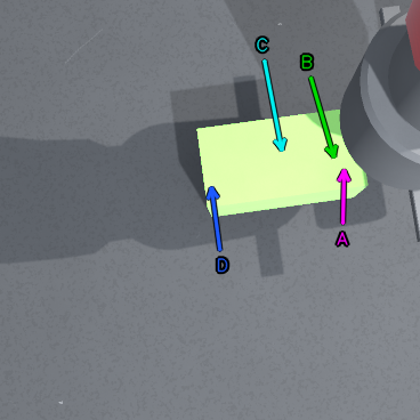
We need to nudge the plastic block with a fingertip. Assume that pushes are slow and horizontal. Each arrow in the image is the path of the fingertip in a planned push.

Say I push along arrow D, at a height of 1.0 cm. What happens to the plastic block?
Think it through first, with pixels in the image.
The push goes from (219, 249) to (211, 188).
In the image, it goes mostly up.
The center of mass is at (279, 165). Projected to the push's height, it's at (278, 169).
The push's line passes left of the center of mass.
Pushing up, left of the center of mass, turns it clockwise.
Answer: It slides, and turns clockwise by about 25° (seen from above).
